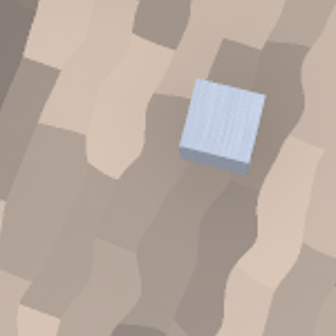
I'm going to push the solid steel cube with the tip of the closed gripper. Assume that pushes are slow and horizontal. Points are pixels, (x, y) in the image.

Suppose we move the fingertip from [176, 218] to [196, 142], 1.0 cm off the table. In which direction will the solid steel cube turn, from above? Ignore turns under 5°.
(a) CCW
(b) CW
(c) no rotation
b
